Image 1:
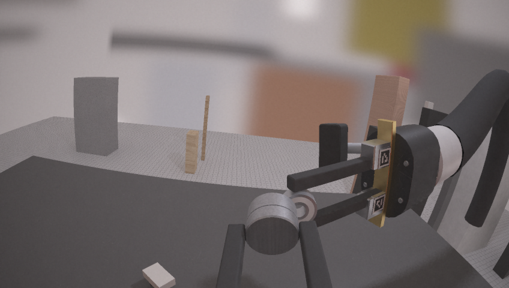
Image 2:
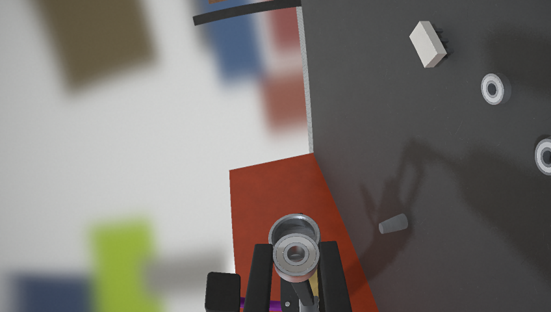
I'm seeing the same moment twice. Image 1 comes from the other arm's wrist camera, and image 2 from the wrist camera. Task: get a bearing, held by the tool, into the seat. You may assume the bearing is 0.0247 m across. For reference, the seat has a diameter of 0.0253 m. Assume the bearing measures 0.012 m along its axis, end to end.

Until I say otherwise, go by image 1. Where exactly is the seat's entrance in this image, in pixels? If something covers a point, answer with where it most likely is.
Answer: (272, 212)

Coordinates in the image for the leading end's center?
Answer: (298, 211)

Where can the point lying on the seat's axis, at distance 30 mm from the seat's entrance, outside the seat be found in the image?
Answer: (272, 188)

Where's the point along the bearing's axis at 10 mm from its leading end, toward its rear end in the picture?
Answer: (297, 204)

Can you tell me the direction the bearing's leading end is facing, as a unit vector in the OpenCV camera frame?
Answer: [-0.08, 0.23, -0.97]

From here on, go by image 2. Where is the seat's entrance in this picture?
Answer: (294, 235)

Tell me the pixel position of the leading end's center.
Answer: (296, 261)

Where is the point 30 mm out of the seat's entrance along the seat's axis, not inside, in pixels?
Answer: (285, 210)

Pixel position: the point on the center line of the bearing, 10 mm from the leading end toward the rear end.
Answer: (296, 255)

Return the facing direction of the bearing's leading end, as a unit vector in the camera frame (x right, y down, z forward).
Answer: [0.08, 0.68, 0.72]

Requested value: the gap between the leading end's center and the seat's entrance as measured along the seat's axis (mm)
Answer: 1.7

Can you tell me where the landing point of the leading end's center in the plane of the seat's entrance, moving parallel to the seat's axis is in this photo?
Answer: (296, 262)

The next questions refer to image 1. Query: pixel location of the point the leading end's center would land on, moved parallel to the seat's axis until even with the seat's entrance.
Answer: (299, 212)

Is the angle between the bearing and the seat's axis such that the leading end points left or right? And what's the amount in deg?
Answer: 1° right

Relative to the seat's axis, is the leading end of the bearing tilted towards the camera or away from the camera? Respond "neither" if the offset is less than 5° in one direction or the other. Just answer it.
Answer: towards

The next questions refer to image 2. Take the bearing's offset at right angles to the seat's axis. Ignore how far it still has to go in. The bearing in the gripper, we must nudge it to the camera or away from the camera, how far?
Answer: Away from the camera, 16.9 mm.

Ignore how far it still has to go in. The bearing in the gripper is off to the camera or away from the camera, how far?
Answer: To the camera, 16.9 mm.
